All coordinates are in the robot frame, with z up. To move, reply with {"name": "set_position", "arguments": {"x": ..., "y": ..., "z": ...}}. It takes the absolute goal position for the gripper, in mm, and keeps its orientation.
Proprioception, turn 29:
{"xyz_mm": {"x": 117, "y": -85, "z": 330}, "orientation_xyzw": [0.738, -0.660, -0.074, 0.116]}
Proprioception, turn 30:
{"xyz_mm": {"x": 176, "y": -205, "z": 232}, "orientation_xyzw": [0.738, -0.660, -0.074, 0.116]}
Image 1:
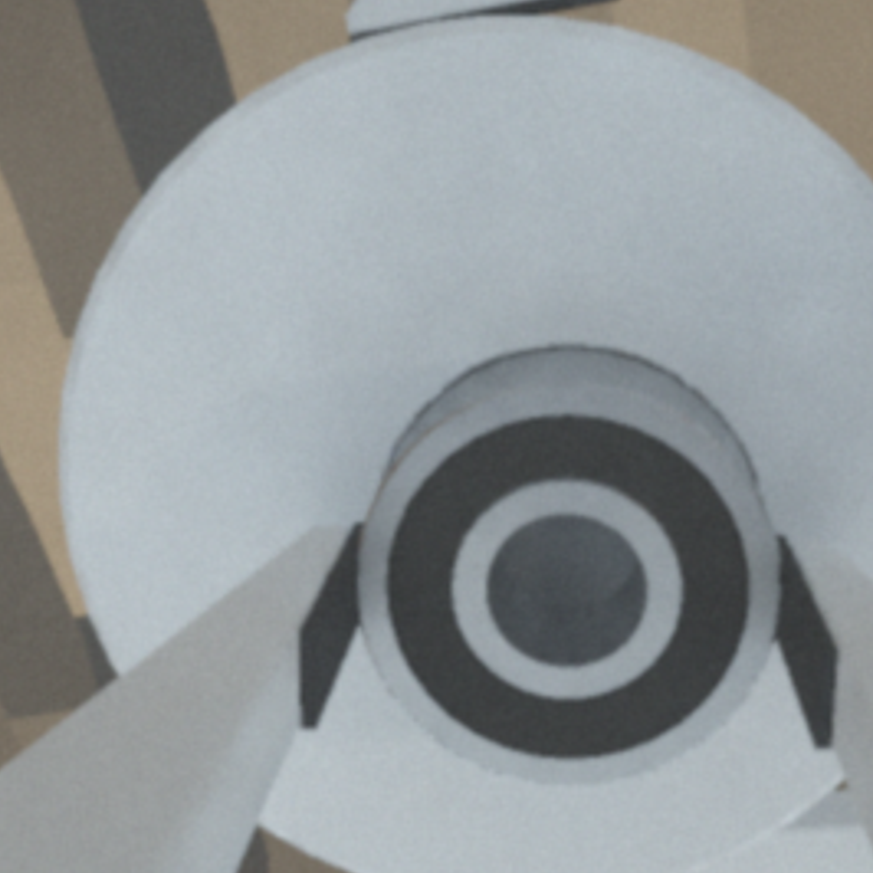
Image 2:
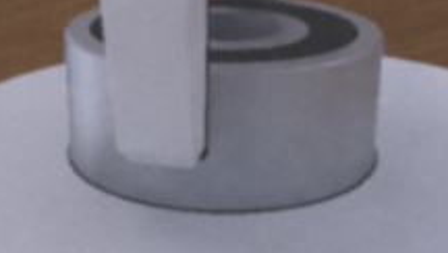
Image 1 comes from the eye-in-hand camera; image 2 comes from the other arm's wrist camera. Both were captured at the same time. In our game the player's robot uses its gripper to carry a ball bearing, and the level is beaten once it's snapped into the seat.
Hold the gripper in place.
{"name": "set_position", "arguments": {"x": 176, "y": -205, "z": 232}}
